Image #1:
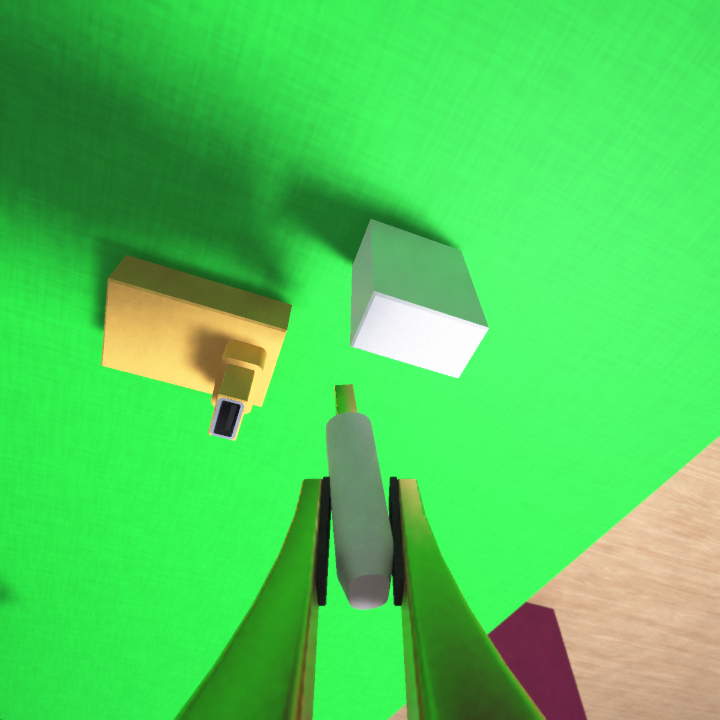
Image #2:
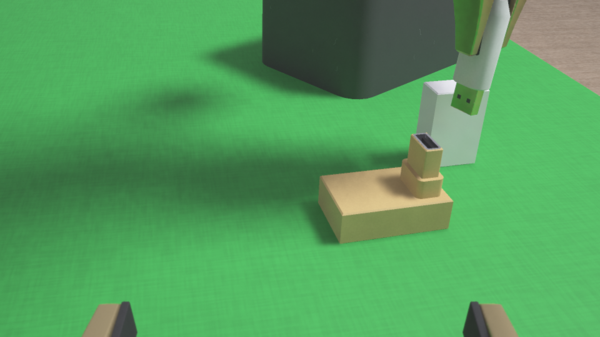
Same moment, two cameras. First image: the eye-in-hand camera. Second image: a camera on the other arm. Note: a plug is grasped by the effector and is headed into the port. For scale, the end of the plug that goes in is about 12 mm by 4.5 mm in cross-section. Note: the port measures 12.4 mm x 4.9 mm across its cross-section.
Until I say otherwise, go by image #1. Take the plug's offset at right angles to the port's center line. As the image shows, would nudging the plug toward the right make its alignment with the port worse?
Yes
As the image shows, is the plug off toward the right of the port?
Yes
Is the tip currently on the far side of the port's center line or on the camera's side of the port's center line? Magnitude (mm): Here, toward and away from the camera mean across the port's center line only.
15 mm to the camera's side
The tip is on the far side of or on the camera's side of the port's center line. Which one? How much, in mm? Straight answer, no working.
15 mm to the camera's side
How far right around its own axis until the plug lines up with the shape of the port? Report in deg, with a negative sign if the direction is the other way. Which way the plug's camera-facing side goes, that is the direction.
20
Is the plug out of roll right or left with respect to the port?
left
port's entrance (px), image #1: (226, 419)
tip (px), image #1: (344, 402)
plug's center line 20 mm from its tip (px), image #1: (352, 464)
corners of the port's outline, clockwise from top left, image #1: (222, 399), (241, 404), (231, 437), (213, 432)
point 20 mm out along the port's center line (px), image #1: (209, 479)
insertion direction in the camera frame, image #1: [0.00, -0.60, 0.80]
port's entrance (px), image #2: (426, 141)
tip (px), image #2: (463, 110)
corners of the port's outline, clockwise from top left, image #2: (414, 134), (425, 133), (439, 147), (428, 148)
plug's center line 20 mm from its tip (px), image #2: (475, 66)
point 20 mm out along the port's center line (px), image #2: (434, 95)
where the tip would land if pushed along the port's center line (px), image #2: (462, 116)
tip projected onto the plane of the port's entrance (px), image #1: (344, 394)
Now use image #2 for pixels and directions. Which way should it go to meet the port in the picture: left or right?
Left
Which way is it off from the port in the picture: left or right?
Right
